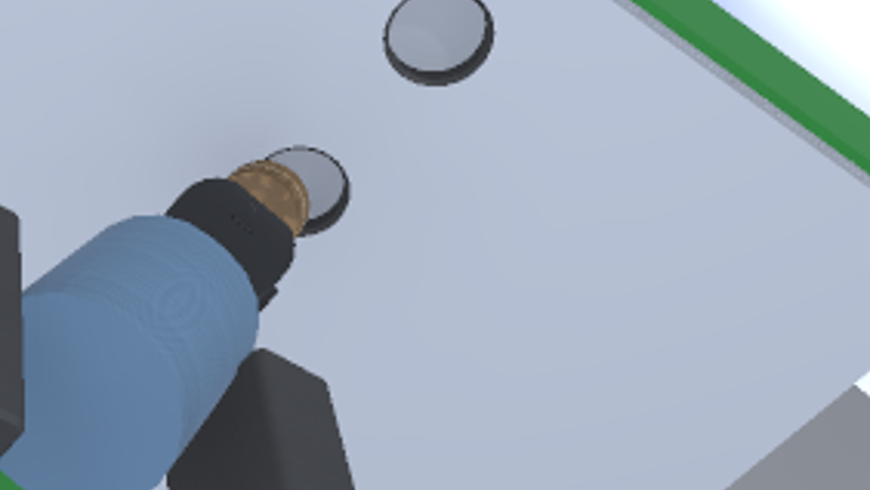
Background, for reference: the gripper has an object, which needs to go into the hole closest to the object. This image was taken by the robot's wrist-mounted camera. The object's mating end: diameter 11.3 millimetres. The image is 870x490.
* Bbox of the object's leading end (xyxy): [223, 161, 308, 244]
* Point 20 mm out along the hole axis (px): (301, 265)
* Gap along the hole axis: 3.2 mm
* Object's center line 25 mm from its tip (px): (220, 249)
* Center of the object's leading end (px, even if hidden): (265, 203)
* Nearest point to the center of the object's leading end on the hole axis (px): (299, 203)
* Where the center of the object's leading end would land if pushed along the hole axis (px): (265, 192)
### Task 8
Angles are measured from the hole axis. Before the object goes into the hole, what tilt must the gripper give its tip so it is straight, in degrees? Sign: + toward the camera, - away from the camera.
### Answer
+14°
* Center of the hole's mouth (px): (298, 192)
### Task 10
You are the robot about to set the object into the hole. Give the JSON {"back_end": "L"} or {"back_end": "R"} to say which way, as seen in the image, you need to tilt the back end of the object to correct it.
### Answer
{"back_end": "R"}
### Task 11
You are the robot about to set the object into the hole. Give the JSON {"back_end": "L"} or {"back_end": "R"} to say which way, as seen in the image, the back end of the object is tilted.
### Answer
{"back_end": "L"}
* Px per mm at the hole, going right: 8.0
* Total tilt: 18 degrees
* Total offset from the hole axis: 4.2 mm
